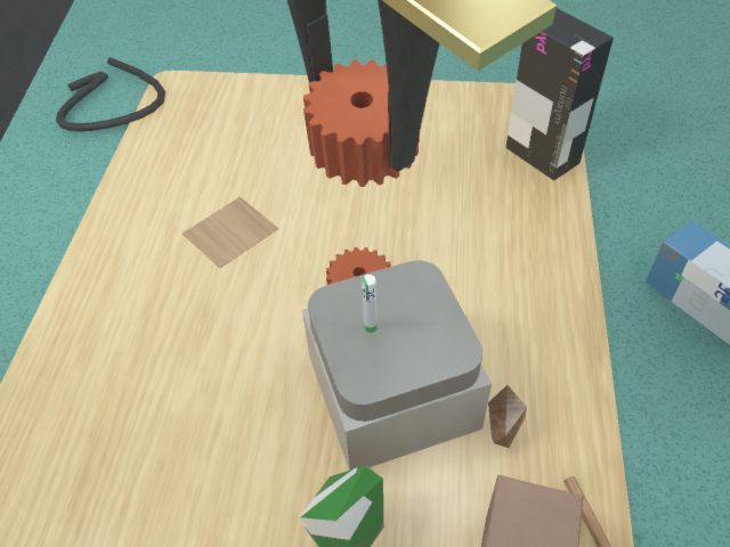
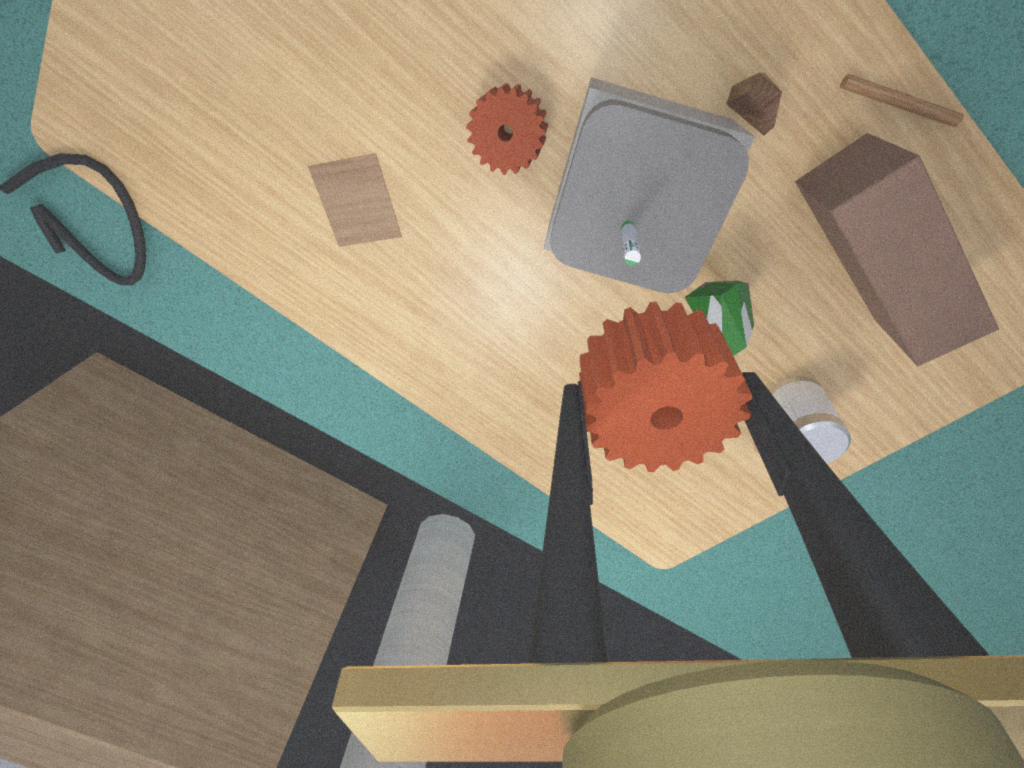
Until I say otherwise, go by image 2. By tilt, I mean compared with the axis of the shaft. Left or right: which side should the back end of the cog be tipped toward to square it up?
Left
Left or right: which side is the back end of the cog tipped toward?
Right
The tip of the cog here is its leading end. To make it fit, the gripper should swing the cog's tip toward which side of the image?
Right
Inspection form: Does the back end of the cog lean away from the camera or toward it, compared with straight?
The back end leans 6° away from the camera.
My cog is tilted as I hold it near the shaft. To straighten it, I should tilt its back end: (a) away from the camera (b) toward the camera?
b
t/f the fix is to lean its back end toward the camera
true
